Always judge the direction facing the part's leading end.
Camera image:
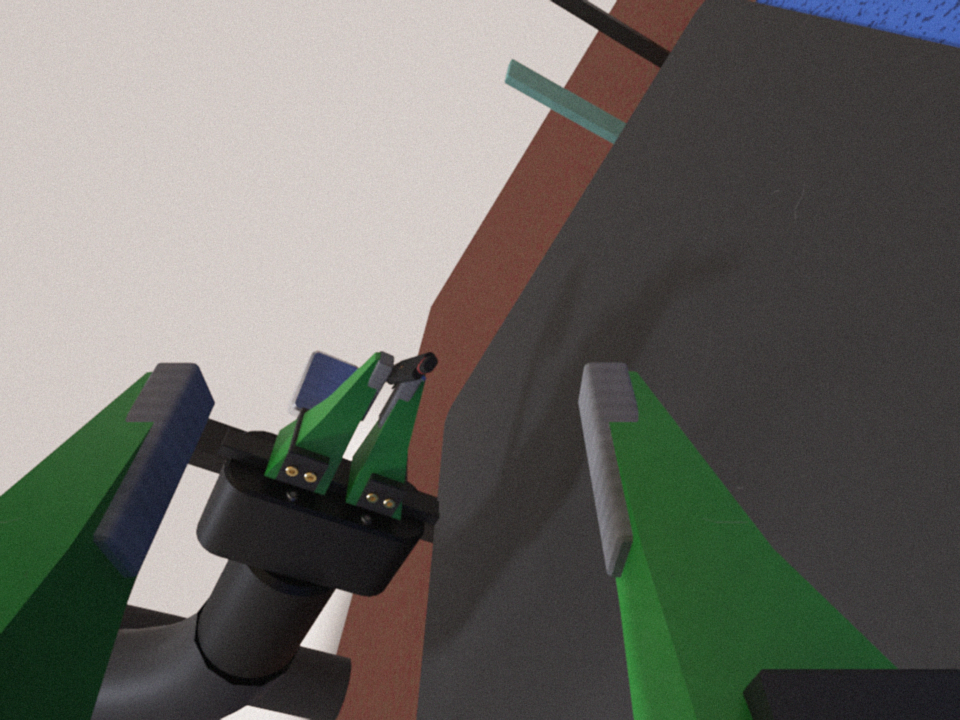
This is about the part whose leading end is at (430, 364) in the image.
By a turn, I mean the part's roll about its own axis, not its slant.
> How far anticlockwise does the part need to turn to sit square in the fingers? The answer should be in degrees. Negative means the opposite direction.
17
